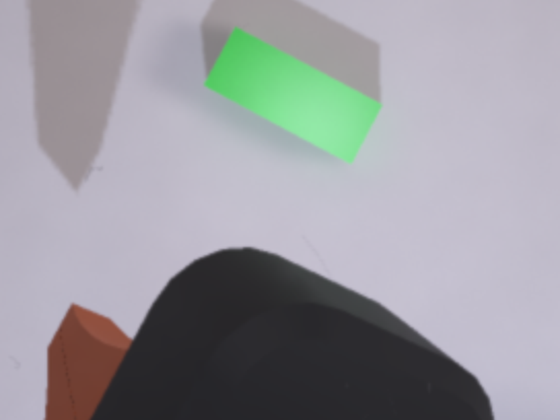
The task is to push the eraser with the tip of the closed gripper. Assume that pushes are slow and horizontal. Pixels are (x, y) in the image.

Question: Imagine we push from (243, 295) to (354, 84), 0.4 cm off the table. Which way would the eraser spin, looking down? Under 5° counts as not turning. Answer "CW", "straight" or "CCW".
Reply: CCW
